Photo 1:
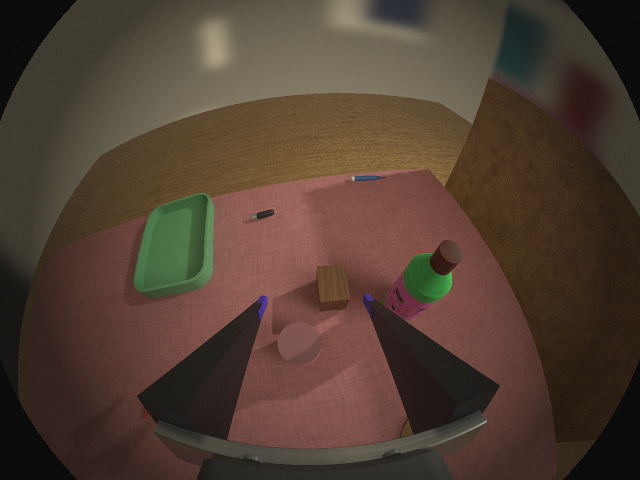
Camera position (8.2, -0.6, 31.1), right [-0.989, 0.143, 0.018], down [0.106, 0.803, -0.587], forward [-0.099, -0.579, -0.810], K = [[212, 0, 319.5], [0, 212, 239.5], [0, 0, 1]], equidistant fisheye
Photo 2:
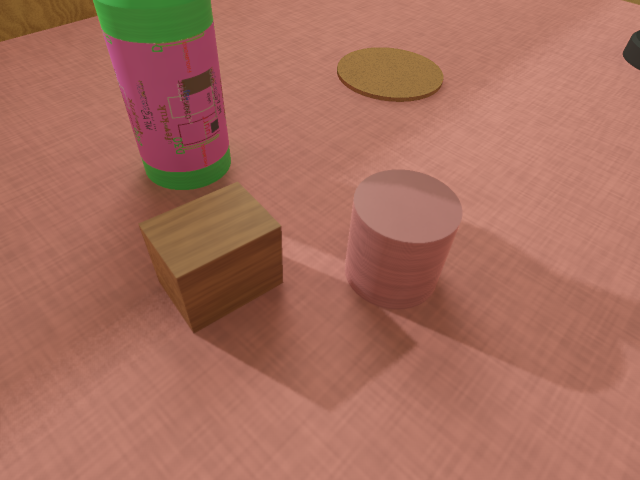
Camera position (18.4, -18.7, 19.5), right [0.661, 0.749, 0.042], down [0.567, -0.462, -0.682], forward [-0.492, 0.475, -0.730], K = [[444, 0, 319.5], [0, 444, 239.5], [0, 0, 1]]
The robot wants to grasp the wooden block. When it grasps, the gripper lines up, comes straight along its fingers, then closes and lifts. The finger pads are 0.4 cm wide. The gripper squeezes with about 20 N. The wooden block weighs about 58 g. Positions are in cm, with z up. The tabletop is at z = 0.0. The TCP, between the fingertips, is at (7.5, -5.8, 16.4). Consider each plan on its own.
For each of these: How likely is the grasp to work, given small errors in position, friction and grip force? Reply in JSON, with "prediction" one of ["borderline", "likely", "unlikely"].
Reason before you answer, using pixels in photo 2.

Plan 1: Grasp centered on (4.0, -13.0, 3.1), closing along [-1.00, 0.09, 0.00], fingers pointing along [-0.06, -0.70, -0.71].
Open fingertips: (168, 208) and (233, 297)
Their height above the table: 3.1 cm
Way in: clear.
The fingers overlap it by 2.1 cm from their tips.
Width at the pads: 4.0 cm
Once gripped, the pads press on it head-on.
Weight: about 58 g
Center of mass: (216, 255)
The pads can hold that.
Answer: {"prediction": "likely"}

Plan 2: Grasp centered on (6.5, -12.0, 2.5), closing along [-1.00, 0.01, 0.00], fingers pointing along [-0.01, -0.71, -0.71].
Open fingertips: (208, 235) and (291, 325)
Their height above the table: 2.5 cm
Way in: a finger hits the wooden block at (241, 189).
Answer: {"prediction": "unlikely"}
